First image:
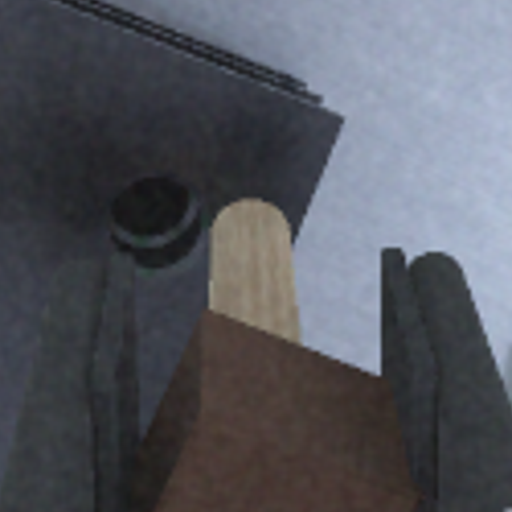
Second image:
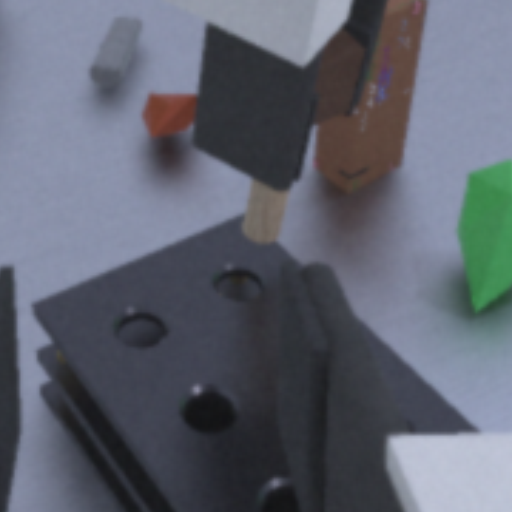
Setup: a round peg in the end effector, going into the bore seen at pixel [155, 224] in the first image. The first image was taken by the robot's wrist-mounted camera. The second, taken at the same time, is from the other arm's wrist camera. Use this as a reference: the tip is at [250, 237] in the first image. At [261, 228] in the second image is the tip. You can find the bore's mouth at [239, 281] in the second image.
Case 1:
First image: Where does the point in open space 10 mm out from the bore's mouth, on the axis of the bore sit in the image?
[161, 246]
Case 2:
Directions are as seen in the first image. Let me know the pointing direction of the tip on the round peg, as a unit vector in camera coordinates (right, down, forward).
[-0.02, -0.25, 0.97]
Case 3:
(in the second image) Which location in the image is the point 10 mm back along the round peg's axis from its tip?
[267, 200]
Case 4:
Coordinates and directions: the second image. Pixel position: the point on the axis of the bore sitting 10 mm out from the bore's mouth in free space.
[241, 249]
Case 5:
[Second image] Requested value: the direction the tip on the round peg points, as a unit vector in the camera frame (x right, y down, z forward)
[-0.06, 0.71, 0.70]
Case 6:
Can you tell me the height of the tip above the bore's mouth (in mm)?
8.8
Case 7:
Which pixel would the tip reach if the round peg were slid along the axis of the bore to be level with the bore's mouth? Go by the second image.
[259, 257]
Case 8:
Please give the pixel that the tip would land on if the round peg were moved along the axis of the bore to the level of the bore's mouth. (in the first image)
[241, 218]
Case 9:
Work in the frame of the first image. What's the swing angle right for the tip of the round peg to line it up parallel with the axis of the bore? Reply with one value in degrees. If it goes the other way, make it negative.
-5.9
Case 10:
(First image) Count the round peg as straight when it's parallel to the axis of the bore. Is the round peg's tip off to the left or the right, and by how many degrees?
The right, 5.9°
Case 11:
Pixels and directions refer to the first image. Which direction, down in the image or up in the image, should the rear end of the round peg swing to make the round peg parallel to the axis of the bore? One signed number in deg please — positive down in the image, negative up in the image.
-8.8
